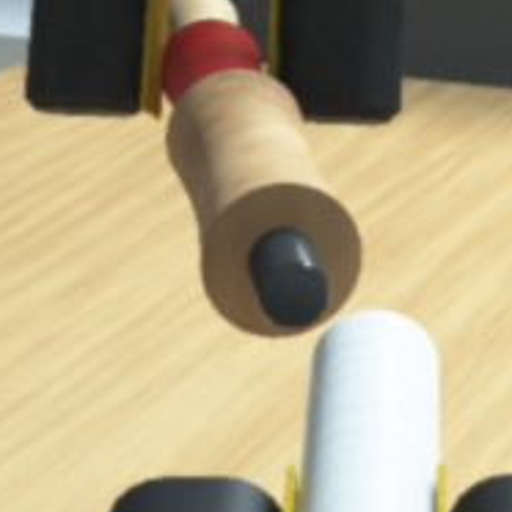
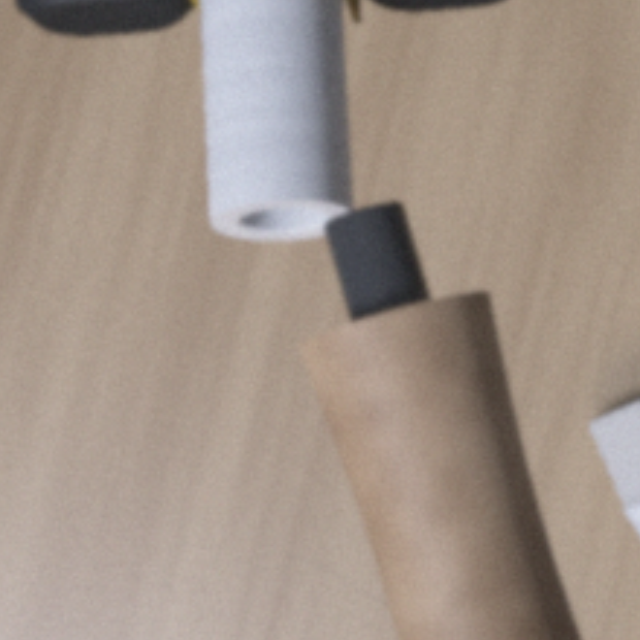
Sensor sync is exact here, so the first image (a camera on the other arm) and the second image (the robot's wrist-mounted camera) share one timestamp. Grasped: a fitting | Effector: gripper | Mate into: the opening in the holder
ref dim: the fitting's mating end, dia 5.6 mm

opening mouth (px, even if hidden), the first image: (374, 366)
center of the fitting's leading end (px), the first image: (295, 295)
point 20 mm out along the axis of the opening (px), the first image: (380, 231)
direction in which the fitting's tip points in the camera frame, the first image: [0.22, 0.19, -0.96]
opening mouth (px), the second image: (283, 220)
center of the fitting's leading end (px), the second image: (362, 213)
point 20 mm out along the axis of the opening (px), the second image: (297, 511)
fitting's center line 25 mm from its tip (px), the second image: (470, 578)
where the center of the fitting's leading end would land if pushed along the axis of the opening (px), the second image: (361, 191)
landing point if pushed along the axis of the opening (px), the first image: (293, 306)
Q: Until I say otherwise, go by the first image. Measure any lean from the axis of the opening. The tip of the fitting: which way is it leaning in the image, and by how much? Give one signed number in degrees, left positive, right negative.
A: -11.1°
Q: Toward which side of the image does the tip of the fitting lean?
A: Right
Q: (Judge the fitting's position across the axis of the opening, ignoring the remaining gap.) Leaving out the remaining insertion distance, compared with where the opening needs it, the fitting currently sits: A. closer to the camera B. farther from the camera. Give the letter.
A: A
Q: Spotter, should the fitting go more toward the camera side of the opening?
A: No
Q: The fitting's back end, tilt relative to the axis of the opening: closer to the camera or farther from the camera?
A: farther
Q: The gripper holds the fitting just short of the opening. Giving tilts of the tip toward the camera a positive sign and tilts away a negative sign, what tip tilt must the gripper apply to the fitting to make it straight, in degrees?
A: -10.7°
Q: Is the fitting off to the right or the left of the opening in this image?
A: The left
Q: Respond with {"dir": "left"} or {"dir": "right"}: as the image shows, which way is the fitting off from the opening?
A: {"dir": "left"}
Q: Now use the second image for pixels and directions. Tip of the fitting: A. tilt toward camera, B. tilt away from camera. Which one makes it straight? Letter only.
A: B
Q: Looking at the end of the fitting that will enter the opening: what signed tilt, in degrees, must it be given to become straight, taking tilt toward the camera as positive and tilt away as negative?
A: -8.0°
